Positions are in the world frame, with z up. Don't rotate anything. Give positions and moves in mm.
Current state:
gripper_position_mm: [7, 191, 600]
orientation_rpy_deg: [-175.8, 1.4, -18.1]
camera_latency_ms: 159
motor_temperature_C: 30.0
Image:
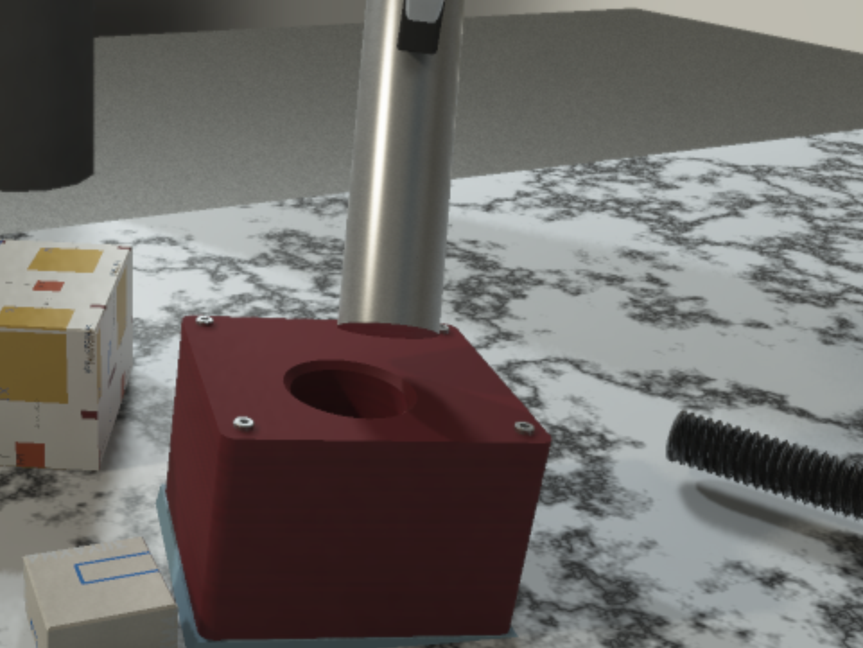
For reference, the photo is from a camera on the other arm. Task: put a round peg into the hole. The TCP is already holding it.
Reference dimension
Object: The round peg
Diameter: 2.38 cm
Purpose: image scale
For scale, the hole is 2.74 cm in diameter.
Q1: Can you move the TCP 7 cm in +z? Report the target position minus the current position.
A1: [0, 0, 70]
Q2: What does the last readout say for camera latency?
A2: 159 ms
